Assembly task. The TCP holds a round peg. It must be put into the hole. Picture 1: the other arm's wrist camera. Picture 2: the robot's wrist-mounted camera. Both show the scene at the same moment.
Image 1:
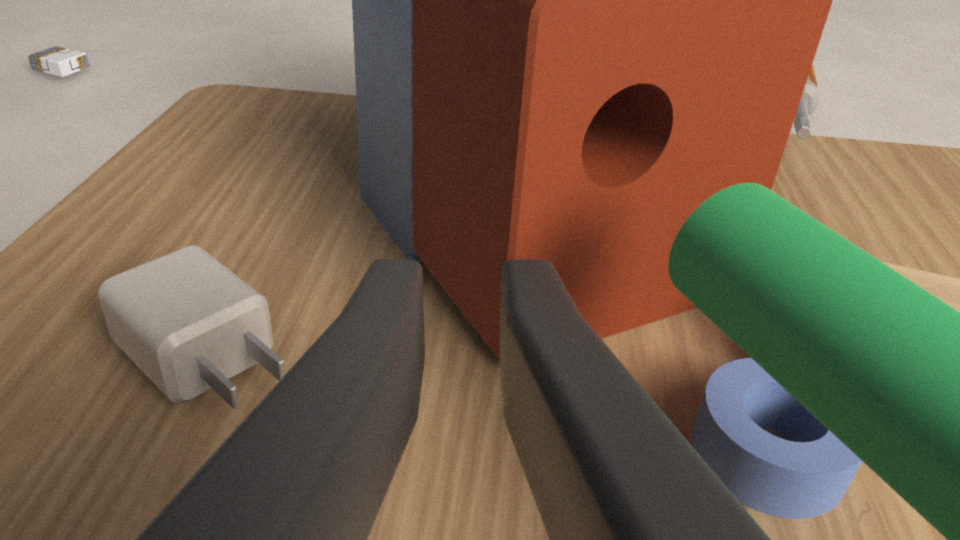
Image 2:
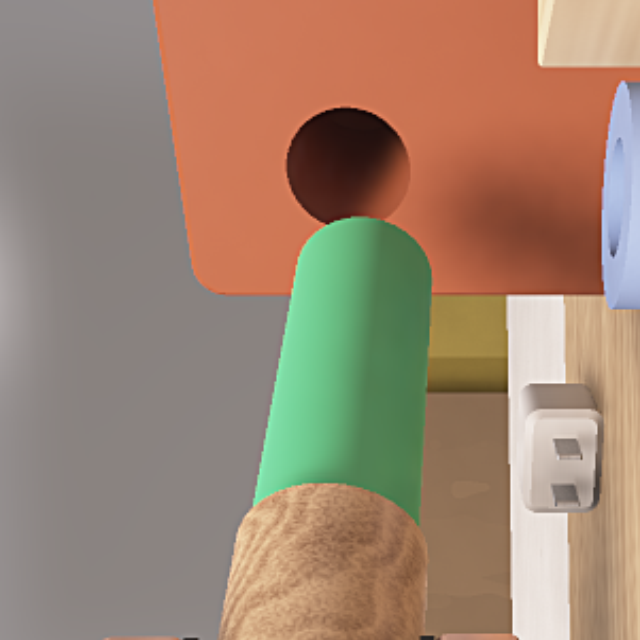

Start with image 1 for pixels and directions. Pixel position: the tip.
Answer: (724, 242)

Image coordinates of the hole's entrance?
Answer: (628, 137)

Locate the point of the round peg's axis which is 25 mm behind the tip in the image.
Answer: (821, 317)

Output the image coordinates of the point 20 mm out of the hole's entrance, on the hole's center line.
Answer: (687, 176)

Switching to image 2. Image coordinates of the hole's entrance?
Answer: (348, 170)

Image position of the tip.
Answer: (364, 279)

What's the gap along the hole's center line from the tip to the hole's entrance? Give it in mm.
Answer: 37.5 mm

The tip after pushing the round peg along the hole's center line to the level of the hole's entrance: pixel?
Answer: (372, 191)

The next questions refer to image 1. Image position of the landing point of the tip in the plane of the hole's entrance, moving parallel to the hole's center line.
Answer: (609, 160)

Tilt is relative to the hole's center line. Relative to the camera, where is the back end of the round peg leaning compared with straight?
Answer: Toward the camera

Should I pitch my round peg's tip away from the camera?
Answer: No.

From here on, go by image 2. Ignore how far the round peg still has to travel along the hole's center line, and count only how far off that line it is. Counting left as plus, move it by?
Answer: 5.5 mm

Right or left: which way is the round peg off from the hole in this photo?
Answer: It's off to the right.

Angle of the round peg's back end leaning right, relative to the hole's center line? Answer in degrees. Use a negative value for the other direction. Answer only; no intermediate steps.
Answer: 0
